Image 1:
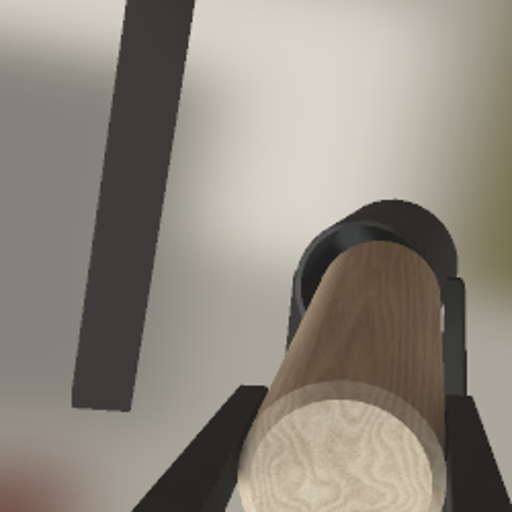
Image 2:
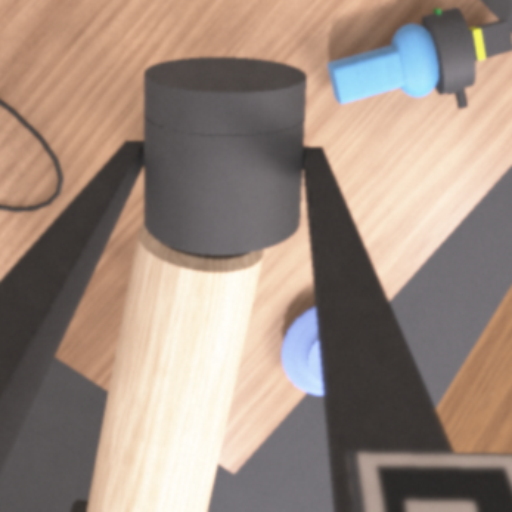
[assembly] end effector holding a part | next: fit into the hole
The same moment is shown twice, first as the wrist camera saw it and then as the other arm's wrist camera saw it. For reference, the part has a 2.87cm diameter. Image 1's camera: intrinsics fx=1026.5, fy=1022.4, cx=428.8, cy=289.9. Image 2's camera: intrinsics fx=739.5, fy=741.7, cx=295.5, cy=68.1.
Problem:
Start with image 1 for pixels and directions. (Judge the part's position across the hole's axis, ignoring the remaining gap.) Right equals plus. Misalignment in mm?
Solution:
4.3 mm

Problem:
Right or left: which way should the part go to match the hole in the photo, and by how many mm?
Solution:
Left, 4.3 mm

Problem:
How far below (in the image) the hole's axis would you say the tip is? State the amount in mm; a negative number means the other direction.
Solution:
1.1

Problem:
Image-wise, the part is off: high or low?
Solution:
Low

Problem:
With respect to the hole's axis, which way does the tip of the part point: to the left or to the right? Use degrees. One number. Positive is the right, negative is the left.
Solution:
-9.7
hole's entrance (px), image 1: [365, 291]
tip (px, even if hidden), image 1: [380, 298]
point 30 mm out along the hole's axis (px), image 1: [332, 322]
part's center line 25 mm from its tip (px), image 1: [374, 326]
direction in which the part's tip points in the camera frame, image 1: [0.00, -0.23, 0.97]
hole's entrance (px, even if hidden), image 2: [223, 220]
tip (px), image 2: [203, 232]
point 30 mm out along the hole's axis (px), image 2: [220, 340]
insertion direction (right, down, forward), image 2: [0.04, -0.98, -0.20]
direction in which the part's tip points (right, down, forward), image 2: [0.21, -0.96, -0.20]
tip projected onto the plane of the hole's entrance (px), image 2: [203, 221]
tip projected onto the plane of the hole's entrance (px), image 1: [382, 296]

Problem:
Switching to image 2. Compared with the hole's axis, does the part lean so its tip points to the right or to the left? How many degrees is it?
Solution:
9.7° right

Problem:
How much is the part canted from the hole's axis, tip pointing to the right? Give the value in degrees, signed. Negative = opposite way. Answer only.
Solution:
9.7
